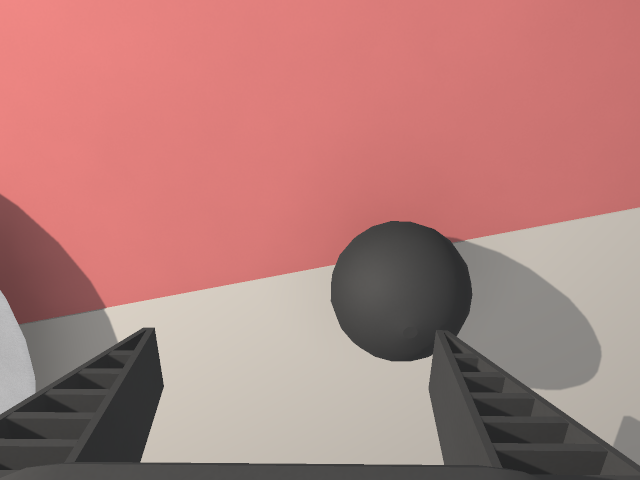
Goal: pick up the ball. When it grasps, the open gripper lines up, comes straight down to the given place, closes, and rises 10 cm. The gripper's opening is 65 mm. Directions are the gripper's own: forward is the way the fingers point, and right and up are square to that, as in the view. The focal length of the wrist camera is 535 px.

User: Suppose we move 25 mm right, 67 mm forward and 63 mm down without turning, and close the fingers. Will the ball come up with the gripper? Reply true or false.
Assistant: false

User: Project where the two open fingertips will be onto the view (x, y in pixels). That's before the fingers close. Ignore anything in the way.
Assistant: (287, 375) and (448, 377)

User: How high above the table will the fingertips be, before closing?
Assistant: 41 mm
